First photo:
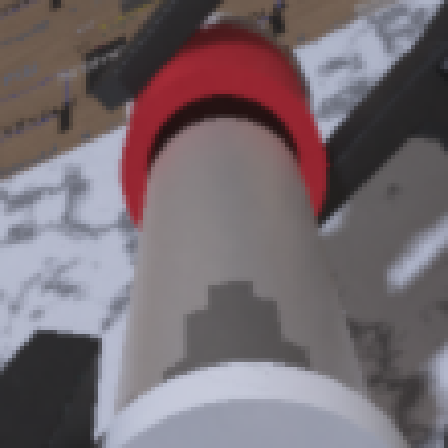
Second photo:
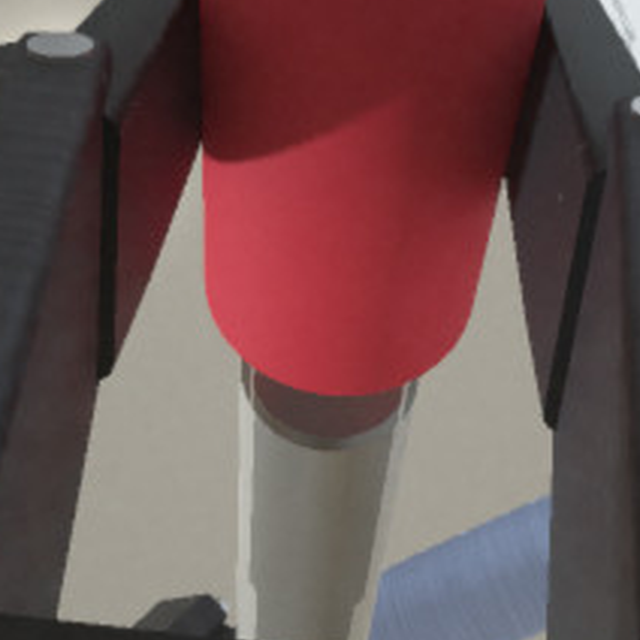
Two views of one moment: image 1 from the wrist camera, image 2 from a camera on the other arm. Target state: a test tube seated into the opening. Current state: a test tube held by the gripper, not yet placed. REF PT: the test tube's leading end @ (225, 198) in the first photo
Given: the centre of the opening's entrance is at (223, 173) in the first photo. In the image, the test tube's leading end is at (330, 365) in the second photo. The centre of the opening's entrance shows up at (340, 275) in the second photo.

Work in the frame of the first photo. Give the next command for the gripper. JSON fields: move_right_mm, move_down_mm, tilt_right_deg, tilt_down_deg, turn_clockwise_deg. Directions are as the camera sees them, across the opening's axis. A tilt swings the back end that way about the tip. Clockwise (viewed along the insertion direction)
{"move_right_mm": -0.1, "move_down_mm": 0.1, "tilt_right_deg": 0, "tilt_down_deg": 0, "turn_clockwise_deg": 0}
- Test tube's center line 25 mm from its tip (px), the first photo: (228, 238)
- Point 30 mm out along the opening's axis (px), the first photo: (226, 215)
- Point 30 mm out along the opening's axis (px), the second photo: (325, 409)
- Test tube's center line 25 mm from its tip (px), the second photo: (320, 462)
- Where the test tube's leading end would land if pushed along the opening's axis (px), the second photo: (340, 276)
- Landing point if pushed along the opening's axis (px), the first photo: (224, 173)
